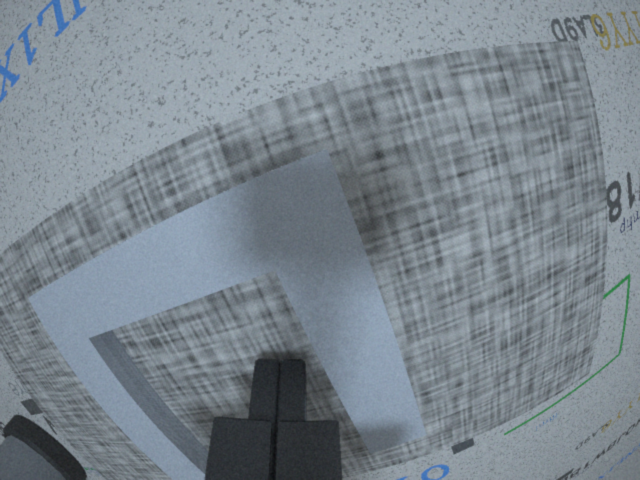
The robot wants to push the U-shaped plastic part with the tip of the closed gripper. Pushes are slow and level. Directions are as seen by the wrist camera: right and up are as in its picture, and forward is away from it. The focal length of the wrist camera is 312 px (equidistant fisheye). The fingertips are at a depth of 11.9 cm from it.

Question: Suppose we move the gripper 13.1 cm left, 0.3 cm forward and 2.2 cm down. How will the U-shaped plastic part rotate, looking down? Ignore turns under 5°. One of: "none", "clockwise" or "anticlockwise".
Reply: clockwise

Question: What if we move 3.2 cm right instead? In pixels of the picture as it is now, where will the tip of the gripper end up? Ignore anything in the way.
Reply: (361, 367)
